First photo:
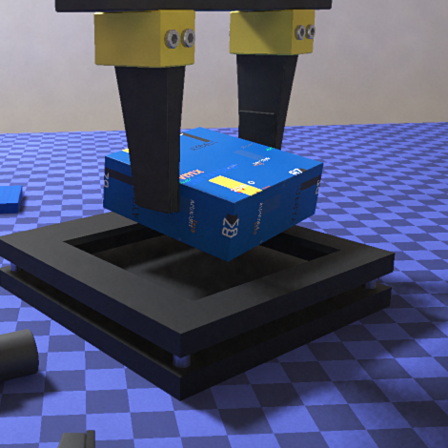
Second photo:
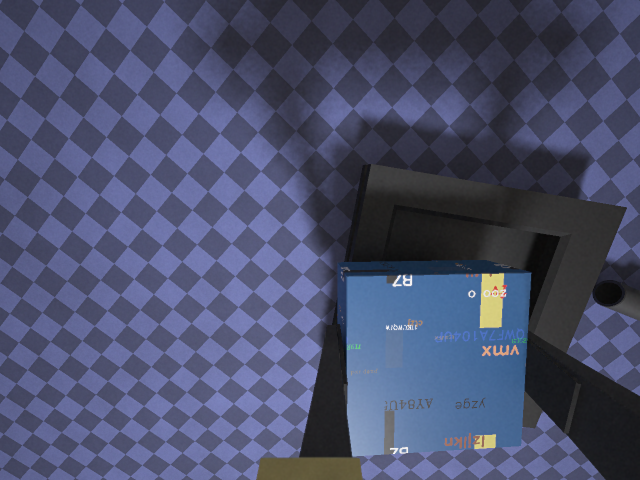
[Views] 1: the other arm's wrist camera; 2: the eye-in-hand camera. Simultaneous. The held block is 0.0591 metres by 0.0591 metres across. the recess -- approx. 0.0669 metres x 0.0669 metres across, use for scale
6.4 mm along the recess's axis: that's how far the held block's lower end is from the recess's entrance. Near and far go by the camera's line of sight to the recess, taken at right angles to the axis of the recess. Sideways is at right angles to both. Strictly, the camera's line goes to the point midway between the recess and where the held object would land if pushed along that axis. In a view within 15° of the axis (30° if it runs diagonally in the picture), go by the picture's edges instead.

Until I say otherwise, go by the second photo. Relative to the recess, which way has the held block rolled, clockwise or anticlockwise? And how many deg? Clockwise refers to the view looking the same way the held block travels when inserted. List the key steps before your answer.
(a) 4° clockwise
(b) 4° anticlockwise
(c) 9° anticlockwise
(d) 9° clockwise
Across its leading end, its midline runs from (337, 336) to (482, 331)
Matched to the recess, that would run from (338, 324) to (480, 343)
So it's rolled about 9° anticlockwise
Final answer: c
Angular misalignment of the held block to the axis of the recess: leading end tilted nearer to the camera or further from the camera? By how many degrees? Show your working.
If it were straight, the held block would be seen about 37° from end-on
It's seen about 33° from end-on
Its tail end leans 37 - 33 = 4° nearer to the camera, so its leading end points further from the camera
Final answer: 4° further
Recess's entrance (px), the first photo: (197, 245)
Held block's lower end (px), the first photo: (209, 211)
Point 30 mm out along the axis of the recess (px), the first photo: (198, 164)
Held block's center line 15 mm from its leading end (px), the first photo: (212, 175)
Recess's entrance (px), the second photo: (459, 302)
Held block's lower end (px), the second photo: (411, 334)
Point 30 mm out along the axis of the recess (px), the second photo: (508, 349)
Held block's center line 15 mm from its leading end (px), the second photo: (428, 354)
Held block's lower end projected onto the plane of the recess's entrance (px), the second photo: (406, 325)
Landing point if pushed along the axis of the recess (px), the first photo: (208, 226)
